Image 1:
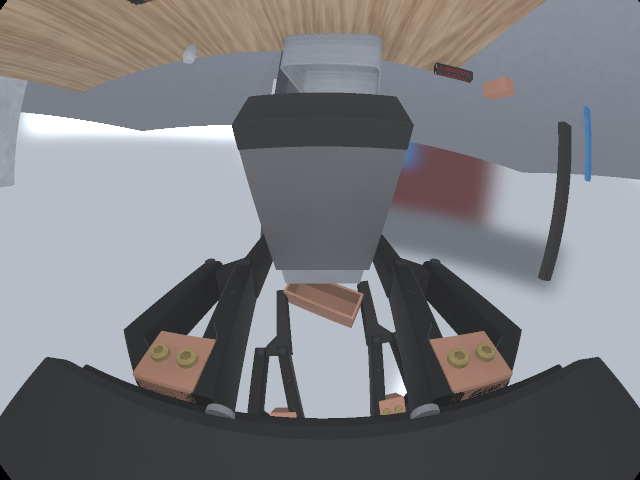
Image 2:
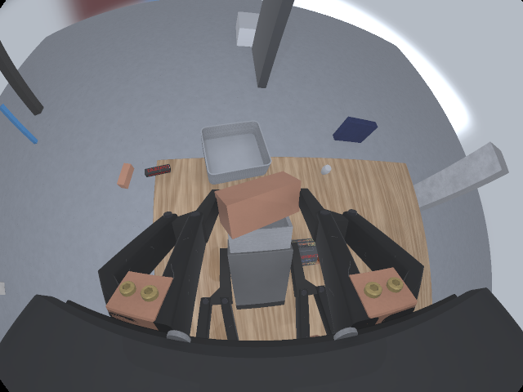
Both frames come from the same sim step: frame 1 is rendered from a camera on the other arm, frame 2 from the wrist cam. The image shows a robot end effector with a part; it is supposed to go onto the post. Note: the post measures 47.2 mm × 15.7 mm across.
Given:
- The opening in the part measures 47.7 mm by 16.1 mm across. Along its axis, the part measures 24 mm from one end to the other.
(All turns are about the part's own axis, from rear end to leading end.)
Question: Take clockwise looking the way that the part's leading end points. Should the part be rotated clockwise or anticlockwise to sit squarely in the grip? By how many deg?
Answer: clockwise, 31 deg

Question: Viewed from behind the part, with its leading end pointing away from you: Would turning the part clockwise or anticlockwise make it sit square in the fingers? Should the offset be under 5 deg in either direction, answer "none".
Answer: clockwise
